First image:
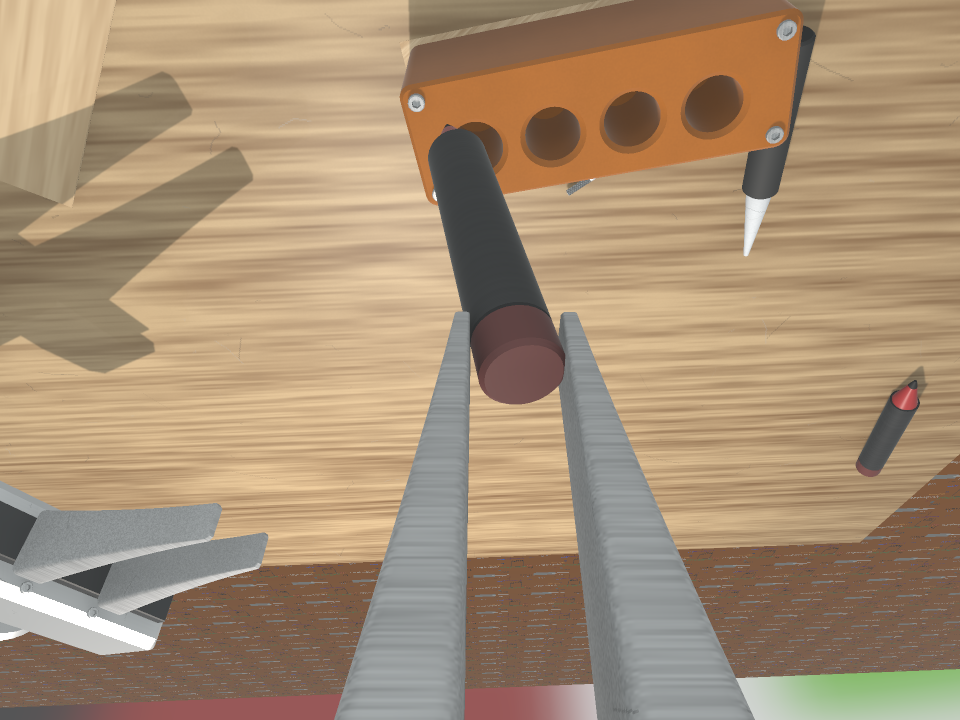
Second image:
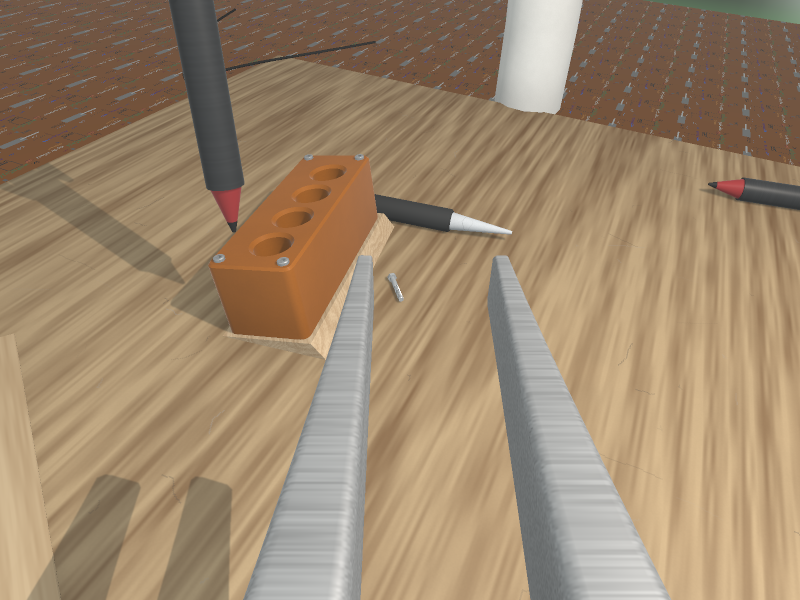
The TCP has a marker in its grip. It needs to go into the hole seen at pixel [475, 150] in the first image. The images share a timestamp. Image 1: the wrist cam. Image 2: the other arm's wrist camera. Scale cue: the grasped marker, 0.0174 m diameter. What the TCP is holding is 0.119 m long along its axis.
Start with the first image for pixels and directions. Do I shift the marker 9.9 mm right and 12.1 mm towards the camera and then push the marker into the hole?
No. That move goes the wrong way. Tilt the marker's rear end 9.2 deg left, pivoting on its leading end. Move the marker 9.9 mm right and 12.1 mm away from the camera. Then push it straight in.
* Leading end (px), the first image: (447, 126)
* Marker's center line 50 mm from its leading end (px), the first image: (470, 201)
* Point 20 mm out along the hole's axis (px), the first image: (475, 177)
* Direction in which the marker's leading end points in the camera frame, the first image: [-0.16, -0.66, 0.73]
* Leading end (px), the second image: (234, 232)
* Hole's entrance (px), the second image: (271, 243)
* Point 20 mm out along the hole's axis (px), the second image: (261, 207)
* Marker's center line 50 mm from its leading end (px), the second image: (214, 126)
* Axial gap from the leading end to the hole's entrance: 10.0 mm
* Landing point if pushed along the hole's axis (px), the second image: (239, 249)
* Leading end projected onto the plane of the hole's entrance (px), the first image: (448, 114)
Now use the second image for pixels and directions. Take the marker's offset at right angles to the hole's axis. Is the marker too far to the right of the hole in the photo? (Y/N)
N
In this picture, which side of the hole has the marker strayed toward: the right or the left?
It has strayed toward the left.
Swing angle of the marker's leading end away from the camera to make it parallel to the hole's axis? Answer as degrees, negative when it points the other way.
+6.8
